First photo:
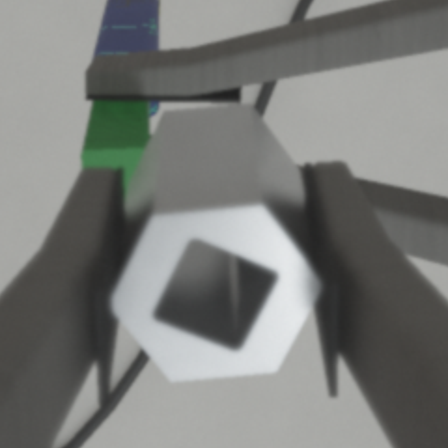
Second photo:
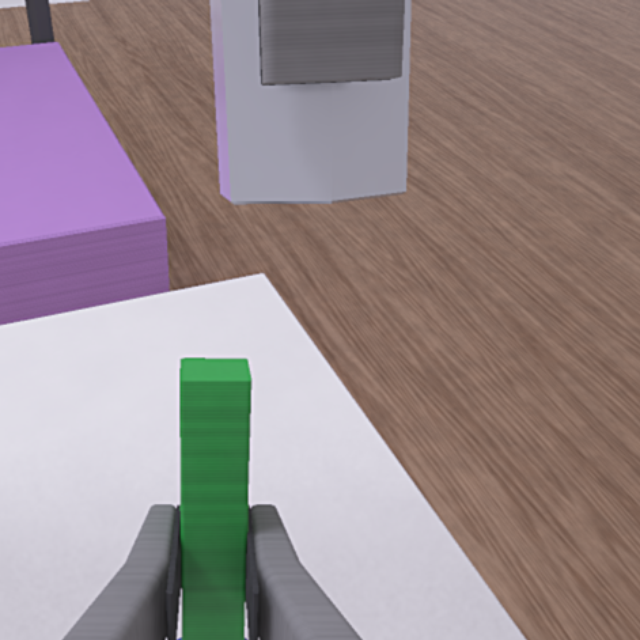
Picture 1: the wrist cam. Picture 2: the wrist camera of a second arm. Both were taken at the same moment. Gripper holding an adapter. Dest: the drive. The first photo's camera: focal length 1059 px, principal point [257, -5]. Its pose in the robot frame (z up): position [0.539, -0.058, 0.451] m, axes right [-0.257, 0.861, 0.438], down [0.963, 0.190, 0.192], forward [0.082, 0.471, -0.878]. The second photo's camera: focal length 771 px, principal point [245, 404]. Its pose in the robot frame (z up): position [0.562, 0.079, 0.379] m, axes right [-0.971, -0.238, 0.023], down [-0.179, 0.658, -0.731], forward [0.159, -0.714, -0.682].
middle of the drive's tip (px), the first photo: [114, 180]
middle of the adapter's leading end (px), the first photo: [213, 174]
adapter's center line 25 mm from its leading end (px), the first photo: [215, 279]
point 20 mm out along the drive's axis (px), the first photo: [107, 237]
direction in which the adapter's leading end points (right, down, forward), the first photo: [-0.05, -0.26, 0.97]
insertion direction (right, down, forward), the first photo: [-0.09, -0.19, 0.98]
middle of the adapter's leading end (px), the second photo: [308, 195]
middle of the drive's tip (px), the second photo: [214, 369]
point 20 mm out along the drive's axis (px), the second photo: [216, 218]
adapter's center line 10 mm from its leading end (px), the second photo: [307, 95]
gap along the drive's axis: 25 mm
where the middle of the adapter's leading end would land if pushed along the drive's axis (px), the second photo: [297, 407]
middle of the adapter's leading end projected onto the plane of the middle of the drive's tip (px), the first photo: [205, 114]

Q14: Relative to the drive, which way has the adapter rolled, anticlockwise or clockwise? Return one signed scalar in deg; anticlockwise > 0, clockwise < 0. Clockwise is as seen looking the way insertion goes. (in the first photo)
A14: -26

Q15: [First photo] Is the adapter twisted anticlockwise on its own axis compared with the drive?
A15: no

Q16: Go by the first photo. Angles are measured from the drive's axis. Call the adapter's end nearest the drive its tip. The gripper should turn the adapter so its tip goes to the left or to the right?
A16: So the tip goes to the left.

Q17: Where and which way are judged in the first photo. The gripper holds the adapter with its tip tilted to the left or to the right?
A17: The tip is tilted to the right.

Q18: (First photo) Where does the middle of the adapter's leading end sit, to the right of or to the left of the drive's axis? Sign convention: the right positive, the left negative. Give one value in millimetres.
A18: 13

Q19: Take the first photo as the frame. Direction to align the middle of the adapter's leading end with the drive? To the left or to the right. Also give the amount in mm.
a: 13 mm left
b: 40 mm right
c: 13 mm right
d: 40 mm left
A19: a

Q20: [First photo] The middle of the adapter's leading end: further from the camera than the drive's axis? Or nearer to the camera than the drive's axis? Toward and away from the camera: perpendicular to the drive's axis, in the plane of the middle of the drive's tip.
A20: nearer

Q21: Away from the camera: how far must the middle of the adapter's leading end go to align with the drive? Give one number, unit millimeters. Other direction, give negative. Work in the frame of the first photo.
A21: 10

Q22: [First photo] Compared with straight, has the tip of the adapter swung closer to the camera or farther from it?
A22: closer

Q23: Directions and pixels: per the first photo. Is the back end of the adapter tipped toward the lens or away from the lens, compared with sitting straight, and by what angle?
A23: Away from the lens, 4°
